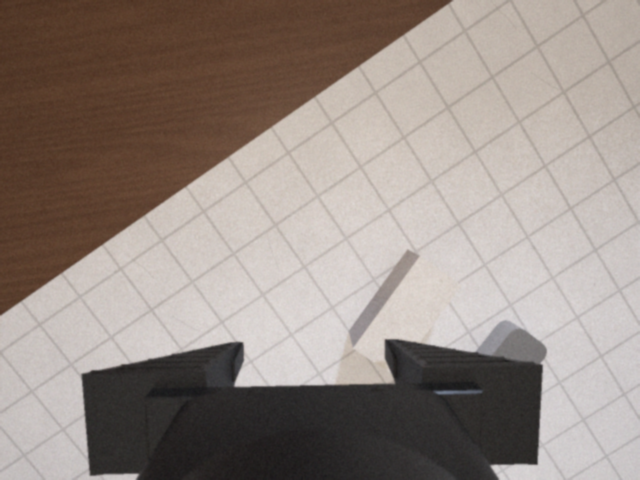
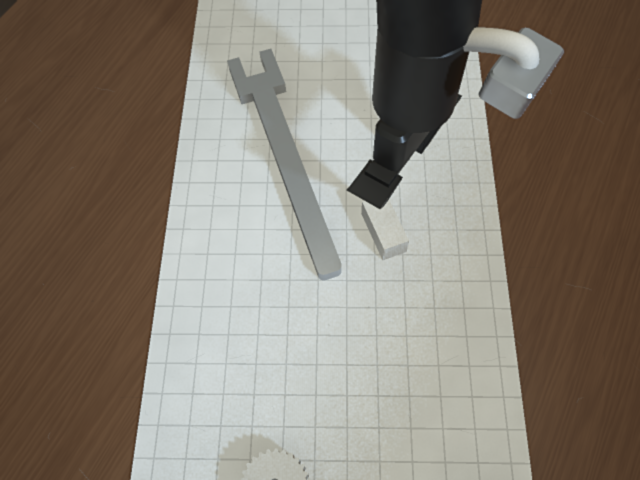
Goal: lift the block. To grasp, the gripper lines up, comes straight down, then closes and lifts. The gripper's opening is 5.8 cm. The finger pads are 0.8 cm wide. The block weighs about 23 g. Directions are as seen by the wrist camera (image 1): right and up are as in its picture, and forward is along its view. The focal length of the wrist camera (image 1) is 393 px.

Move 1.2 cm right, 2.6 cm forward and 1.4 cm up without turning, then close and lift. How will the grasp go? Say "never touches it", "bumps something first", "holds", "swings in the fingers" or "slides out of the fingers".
bumps something first

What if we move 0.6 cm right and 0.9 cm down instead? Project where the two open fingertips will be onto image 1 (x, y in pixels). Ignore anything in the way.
(258, 373) and (398, 371)
